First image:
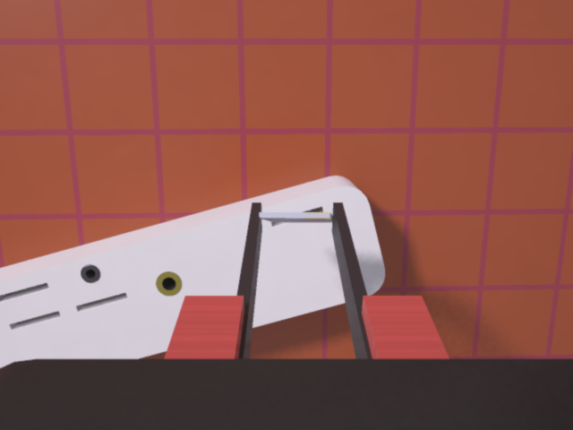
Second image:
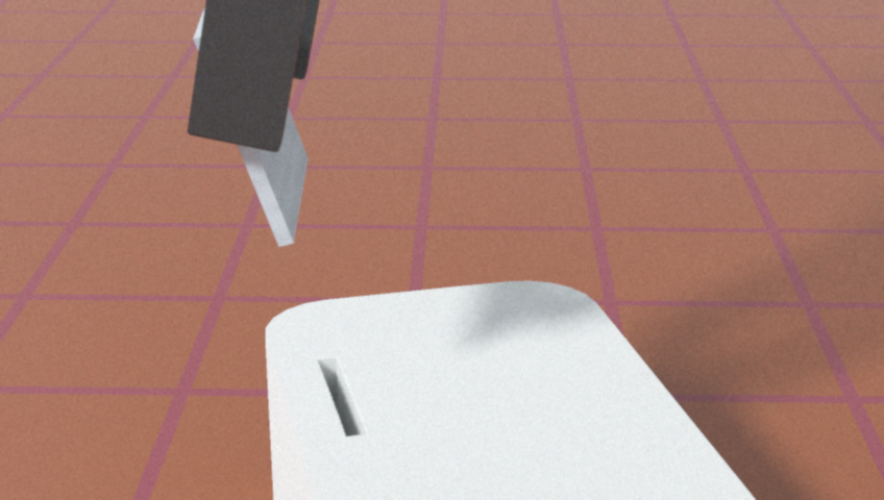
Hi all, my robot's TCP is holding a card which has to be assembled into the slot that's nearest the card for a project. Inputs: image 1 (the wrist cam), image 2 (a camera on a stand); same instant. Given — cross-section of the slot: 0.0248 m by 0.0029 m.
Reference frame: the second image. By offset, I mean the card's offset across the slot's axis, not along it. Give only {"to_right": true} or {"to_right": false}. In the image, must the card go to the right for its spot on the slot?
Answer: {"to_right": true}

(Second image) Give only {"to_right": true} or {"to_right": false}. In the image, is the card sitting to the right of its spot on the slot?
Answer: {"to_right": false}

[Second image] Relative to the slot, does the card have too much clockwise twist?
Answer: Yes.

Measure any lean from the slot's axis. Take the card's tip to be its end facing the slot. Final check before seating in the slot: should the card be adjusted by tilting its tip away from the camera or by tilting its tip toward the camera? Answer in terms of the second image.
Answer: It should be adjusted by tilting its tip 7° toward the camera.

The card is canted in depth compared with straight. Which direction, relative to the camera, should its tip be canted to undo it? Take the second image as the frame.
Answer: Toward the camera

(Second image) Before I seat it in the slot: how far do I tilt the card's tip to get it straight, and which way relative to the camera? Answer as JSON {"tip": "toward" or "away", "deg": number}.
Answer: {"tip": "toward", "deg": 7}

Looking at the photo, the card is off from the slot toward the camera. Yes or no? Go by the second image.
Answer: No

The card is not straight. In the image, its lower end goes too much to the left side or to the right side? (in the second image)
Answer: right
